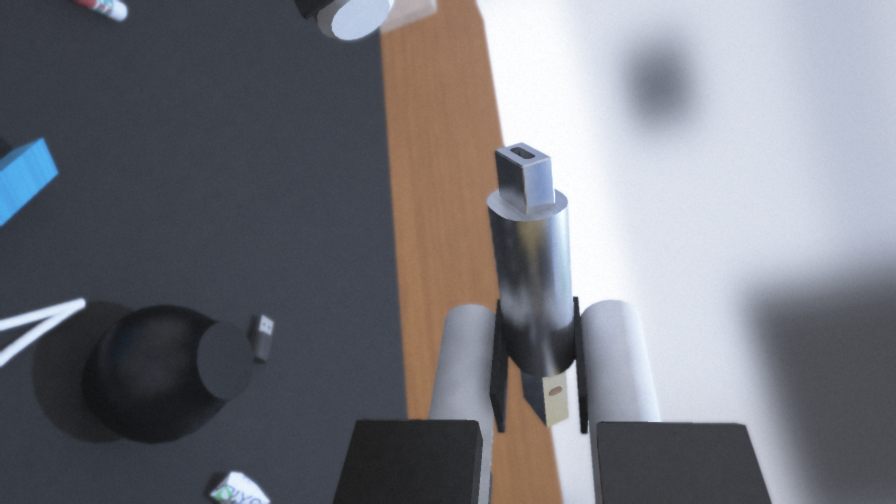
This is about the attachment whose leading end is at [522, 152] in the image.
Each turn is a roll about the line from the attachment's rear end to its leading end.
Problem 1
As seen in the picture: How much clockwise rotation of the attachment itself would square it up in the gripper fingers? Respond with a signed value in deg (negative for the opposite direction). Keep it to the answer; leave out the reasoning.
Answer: 31
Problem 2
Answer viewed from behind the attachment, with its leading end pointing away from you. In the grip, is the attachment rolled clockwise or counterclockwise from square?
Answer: Clockwise
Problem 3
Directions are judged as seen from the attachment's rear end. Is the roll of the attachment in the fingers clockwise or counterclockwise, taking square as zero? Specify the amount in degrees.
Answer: 31° clockwise
